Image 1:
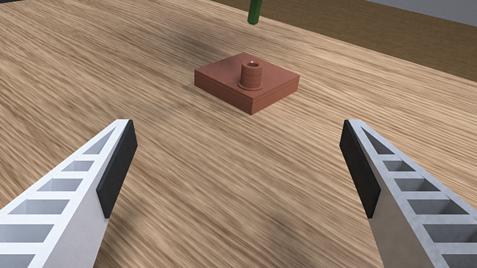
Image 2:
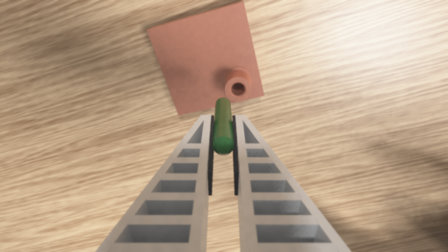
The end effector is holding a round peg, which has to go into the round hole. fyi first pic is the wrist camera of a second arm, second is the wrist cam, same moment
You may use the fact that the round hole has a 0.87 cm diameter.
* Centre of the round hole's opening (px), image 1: x=252, y=63
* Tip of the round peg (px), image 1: x=252, y=23
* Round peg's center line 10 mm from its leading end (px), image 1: x=254, y=9
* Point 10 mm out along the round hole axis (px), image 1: x=254, y=51
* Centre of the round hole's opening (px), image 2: x=237, y=89
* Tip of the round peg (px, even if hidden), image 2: x=222, y=103
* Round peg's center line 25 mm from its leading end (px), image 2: x=223, y=121
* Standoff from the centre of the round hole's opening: 27.9 mm
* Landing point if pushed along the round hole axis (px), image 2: x=225, y=87
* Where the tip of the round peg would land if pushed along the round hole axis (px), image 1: x=248, y=59

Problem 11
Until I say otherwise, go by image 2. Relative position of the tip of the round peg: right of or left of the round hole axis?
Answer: Left

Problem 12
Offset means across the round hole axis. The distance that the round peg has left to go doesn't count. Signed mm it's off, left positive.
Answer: 7.9 mm

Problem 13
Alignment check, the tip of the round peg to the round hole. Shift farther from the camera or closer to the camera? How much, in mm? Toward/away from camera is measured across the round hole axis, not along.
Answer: 1.1 mm farther

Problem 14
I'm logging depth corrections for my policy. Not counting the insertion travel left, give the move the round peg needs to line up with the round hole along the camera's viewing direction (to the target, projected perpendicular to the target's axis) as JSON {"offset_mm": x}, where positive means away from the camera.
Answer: {"offset_mm": 1.1}

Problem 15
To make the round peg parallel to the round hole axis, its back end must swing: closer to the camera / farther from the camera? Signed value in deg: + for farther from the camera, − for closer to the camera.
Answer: 3

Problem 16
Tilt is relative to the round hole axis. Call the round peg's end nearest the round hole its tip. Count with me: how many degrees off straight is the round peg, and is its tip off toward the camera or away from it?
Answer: 3 degrees, away from the camera.

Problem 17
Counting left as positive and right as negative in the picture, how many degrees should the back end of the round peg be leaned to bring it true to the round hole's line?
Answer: 3°

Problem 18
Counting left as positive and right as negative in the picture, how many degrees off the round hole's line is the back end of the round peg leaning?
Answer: -3°

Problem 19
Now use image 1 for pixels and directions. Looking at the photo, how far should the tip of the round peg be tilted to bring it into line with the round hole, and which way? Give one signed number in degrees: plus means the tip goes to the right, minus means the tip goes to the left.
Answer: 5°

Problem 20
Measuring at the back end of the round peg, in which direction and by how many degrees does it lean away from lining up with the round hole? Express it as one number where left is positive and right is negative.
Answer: -5°

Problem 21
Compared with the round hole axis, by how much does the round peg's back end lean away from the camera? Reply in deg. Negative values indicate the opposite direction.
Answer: -1
